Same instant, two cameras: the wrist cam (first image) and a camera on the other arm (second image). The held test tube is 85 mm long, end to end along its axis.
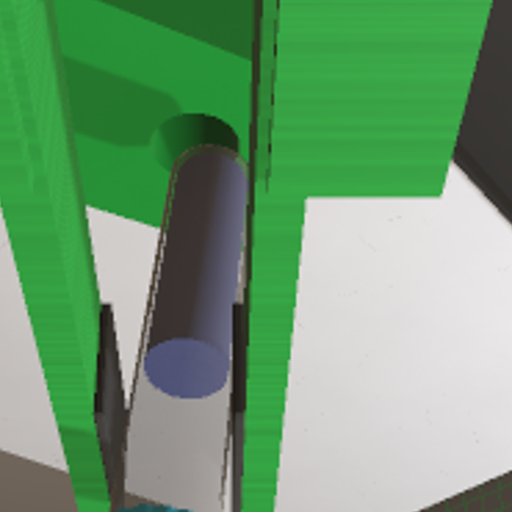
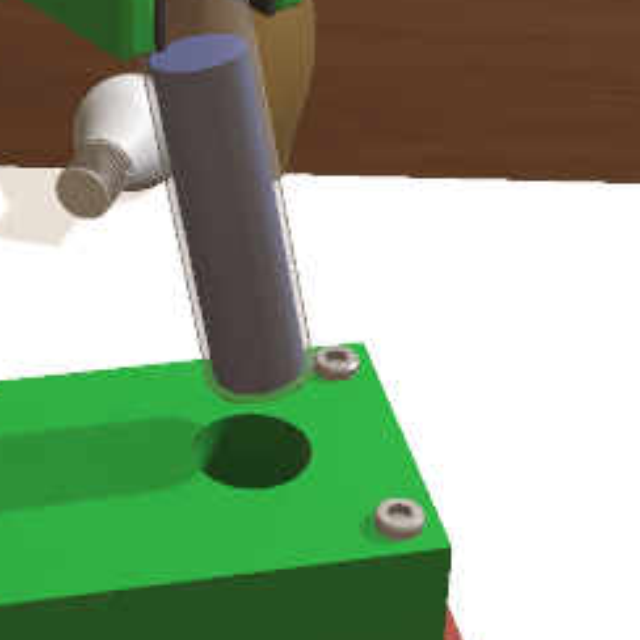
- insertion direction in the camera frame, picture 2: [-0.02, 0.86, 0.51]
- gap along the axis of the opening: 9.3 mm
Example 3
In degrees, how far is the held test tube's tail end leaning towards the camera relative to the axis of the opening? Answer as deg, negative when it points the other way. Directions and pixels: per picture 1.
11.8
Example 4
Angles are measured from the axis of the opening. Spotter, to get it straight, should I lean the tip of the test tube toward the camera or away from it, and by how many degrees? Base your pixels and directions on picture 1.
Toward the camera, 11.8°
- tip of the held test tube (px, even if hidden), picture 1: (212, 177)
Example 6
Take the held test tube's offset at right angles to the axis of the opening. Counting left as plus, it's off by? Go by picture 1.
-3.1 mm
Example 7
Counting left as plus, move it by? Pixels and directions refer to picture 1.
3.1 mm
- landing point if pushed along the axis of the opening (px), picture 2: (260, 433)
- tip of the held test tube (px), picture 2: (261, 378)
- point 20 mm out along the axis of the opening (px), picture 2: (254, 328)
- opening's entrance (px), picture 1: (195, 146)
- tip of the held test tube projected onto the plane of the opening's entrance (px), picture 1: (212, 137)
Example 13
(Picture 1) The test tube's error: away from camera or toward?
Toward the camera.
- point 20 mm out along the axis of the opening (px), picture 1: (193, 233)
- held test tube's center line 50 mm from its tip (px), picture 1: (184, 384)
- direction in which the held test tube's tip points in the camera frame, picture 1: [0.08, -0.76, 0.65]
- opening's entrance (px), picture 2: (251, 450)
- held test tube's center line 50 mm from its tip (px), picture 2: (193, 29)
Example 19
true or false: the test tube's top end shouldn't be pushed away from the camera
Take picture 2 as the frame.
true
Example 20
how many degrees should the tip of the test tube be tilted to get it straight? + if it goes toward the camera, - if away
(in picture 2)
-6.6°
